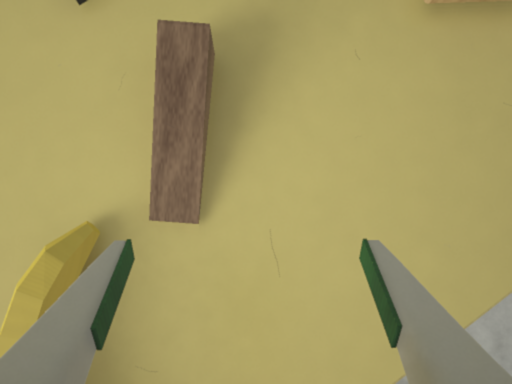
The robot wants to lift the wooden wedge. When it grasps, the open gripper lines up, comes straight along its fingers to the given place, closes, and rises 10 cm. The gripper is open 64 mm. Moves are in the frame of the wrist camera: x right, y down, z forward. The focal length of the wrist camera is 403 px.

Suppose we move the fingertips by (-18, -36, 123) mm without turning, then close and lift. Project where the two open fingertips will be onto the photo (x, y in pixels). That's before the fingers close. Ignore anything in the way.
(167, 158) and (276, 158)

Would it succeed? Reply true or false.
false

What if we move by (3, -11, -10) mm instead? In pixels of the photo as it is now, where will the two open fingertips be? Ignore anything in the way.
(132, 211) and (381, 210)

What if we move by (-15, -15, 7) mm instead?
(89, 196) and (304, 196)

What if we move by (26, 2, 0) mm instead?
(225, 256) and (451, 255)
